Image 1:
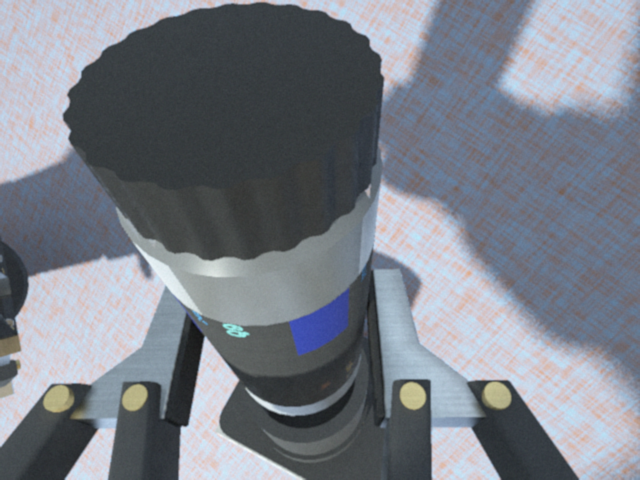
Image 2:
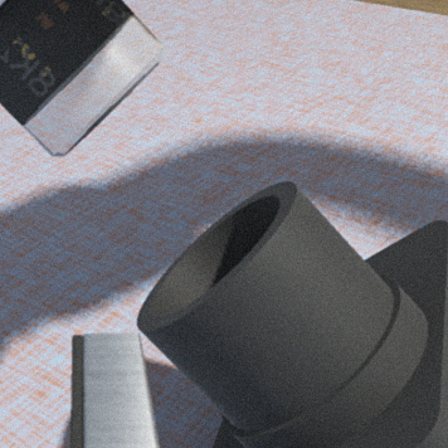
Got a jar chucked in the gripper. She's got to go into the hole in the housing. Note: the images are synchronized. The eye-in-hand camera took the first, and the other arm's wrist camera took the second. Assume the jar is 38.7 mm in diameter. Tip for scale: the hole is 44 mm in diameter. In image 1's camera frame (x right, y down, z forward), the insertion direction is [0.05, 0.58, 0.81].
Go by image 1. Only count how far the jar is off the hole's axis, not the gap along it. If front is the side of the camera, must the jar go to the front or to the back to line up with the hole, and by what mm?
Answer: To the back, 7.3 mm.
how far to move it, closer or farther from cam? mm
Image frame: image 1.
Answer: farther, 7.3 mm
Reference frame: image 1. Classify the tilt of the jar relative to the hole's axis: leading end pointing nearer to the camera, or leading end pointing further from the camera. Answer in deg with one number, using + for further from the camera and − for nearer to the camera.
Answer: 0
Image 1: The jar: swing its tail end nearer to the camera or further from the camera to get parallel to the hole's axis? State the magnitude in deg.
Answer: 0°
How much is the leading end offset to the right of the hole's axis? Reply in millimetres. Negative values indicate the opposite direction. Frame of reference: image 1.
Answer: 0.3
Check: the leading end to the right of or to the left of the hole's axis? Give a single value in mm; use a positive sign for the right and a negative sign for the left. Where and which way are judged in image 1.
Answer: 0.3
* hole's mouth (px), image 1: (304, 371)
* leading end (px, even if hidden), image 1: (299, 350)
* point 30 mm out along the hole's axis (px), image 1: (297, 346)
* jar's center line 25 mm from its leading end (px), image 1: (290, 318)
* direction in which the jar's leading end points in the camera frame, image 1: [0.05, 0.58, 0.81]
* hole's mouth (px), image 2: (212, 255)
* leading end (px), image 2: (112, 107)
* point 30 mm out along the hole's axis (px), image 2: (132, 171)
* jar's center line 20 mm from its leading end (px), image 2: (56, 48)
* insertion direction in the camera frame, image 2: [0.70, 0.70, 0.15]
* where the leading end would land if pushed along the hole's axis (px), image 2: (232, 235)
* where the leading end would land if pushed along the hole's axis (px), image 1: (309, 388)
